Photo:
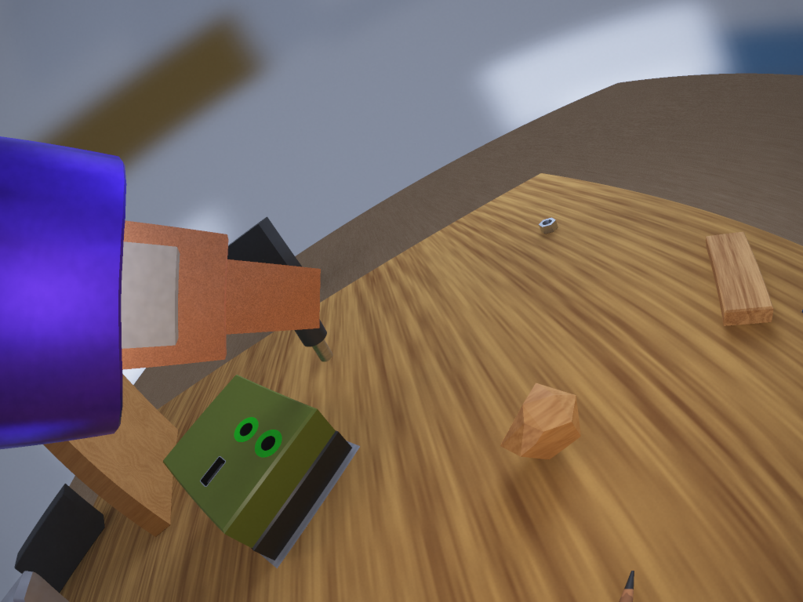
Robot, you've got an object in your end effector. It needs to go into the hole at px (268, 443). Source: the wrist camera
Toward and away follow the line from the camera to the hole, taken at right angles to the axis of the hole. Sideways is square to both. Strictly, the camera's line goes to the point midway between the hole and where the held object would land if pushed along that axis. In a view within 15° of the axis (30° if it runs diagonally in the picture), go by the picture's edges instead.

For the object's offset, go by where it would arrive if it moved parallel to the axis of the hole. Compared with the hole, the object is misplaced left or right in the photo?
Right
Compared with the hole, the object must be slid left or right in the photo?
Left
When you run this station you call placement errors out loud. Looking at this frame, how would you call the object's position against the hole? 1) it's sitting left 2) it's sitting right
2
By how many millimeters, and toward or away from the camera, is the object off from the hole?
14.2 mm away from the camera.
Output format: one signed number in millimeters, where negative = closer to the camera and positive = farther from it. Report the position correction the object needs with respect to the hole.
-14.2
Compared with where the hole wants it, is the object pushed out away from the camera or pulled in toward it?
Pushed out
